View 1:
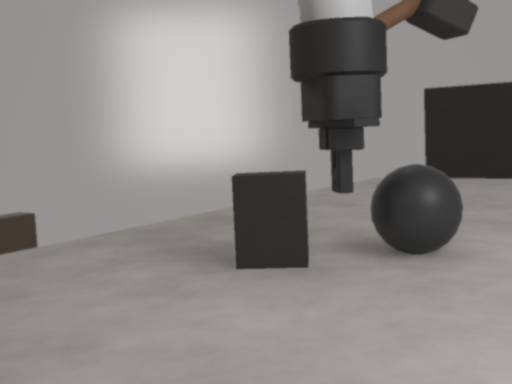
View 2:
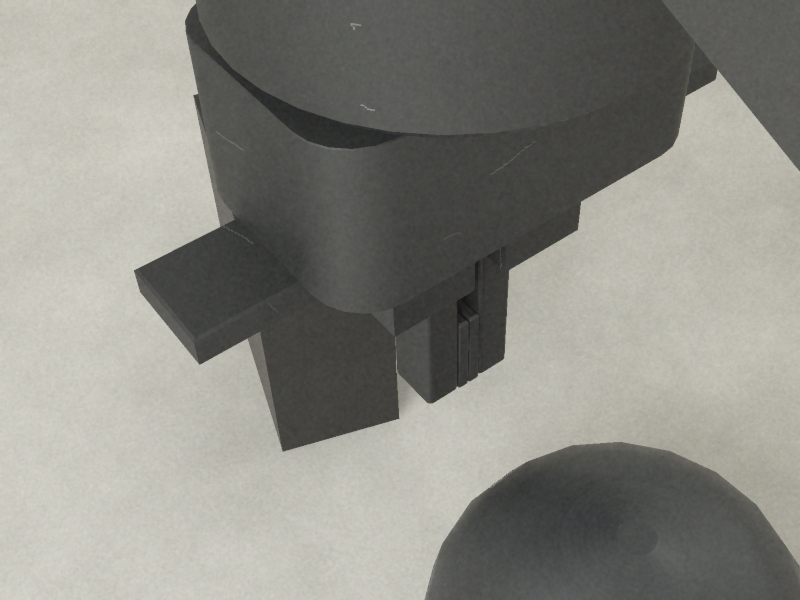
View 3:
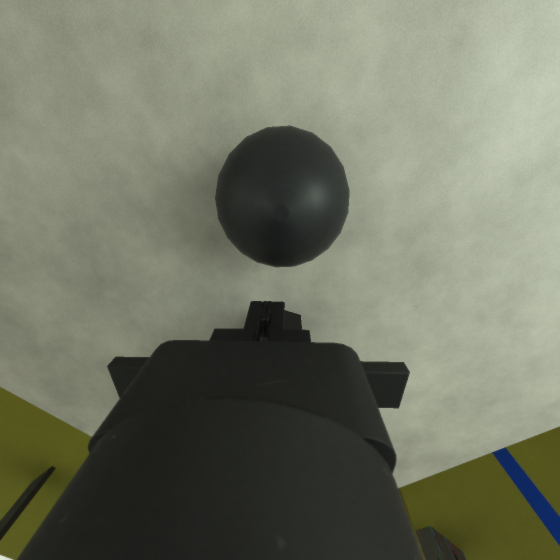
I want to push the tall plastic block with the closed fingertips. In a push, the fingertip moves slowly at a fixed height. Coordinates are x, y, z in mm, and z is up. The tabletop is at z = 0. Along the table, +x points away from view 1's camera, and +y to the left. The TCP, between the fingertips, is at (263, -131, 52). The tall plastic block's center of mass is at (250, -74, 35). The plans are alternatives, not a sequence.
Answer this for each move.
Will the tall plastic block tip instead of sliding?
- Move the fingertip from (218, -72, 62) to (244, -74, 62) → Yes
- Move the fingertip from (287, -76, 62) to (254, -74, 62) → Yes
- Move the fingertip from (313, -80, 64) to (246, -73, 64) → Yes
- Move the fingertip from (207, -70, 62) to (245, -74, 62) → Yes
